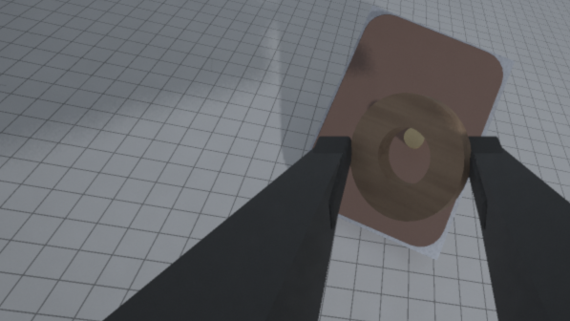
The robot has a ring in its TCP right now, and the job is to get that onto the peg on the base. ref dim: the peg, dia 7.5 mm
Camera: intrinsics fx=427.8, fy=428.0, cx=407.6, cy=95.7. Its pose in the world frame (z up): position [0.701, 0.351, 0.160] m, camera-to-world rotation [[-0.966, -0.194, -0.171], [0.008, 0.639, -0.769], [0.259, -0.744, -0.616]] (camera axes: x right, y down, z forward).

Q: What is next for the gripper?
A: Swing the ring's rear end 24.8 degrees to the right and 2.4 degrees toward the top of the picture, pivoting on its leading end. Move the ring 6 mm toward the top of the picture. Then push it straight on.
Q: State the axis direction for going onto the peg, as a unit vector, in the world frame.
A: [-0.21, -0.67, -0.71]
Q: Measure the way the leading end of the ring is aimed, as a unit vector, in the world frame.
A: [-0.59, -0.63, -0.50]
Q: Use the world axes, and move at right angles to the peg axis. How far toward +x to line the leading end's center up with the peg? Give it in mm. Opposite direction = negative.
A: +1
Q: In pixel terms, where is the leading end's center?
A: [413, 155]
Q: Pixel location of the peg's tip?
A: [414, 137]
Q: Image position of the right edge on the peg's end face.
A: [424, 137]
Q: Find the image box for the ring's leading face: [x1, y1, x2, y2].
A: [361, 95, 471, 217]
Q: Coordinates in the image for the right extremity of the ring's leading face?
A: [471, 156]
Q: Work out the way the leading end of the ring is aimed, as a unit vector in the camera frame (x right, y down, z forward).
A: [0.44, 0.08, 0.90]
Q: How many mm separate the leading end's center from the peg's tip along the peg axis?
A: Can't tell exactly when looking along the axis: roughly 42 to 59 mm. A look from the side would settle it.
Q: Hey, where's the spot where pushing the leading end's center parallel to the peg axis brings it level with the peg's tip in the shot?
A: [414, 155]
